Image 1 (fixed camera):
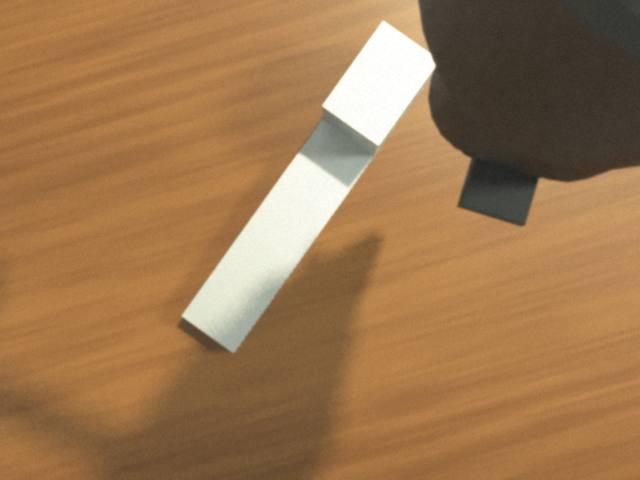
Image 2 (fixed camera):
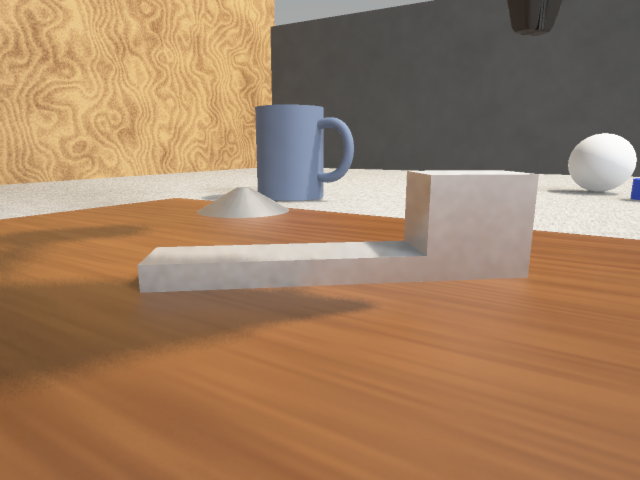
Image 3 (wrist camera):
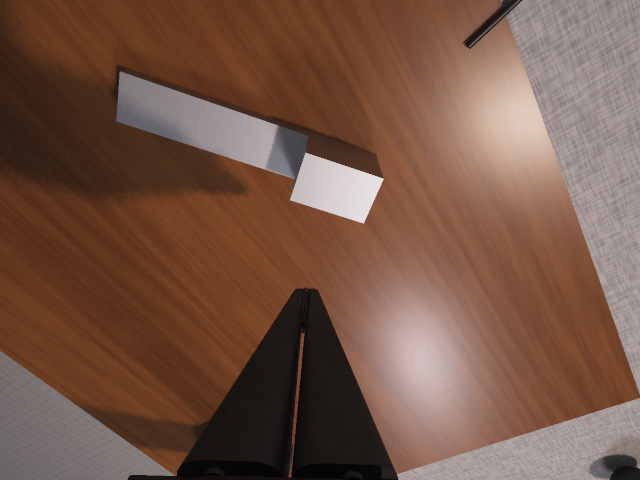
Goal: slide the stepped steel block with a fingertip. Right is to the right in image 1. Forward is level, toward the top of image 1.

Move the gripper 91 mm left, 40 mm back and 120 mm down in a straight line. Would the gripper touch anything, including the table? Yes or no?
Yes
